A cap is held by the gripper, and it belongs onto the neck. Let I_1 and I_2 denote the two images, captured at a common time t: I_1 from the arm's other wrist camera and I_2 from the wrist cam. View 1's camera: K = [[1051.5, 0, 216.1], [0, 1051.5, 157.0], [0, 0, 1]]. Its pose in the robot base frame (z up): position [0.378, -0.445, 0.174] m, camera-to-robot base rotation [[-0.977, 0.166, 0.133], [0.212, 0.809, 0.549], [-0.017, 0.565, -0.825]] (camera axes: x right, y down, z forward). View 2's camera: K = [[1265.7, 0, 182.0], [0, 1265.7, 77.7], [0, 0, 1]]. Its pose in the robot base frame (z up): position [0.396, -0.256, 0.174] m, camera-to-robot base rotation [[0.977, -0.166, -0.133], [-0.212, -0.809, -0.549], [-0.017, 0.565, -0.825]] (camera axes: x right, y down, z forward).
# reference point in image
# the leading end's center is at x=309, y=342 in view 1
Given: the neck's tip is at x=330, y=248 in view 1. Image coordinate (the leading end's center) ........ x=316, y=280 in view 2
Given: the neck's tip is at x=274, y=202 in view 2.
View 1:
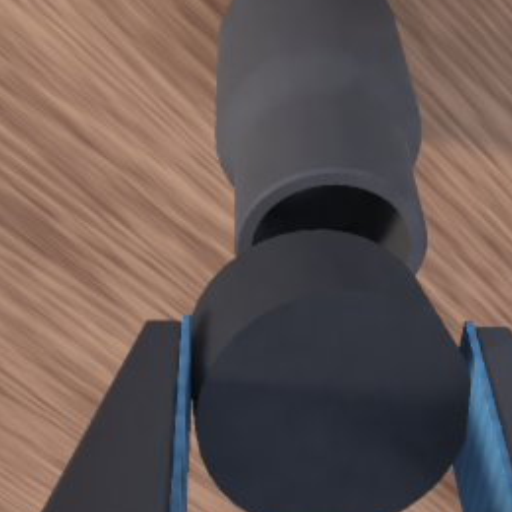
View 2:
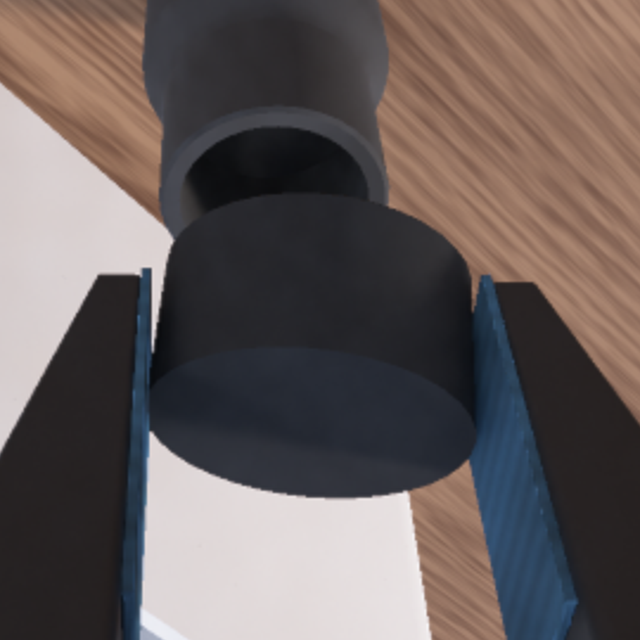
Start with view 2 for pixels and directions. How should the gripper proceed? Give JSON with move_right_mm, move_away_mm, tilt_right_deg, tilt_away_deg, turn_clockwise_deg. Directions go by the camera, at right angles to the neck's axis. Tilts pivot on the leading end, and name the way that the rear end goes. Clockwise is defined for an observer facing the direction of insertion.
{"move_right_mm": -4.0, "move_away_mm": 2.2, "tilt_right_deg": 8, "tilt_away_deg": -14, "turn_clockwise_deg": 0}
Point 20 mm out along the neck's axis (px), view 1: x=342, y=352
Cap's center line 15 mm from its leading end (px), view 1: x=332, y=408
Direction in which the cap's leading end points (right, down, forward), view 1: [-0.09, -0.33, 0.94]
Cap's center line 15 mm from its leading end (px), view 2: x=308, y=412
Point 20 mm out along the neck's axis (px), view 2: x=282, y=327
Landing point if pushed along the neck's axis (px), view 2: x=307, y=185
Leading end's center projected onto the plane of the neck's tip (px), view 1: x=303, y=263
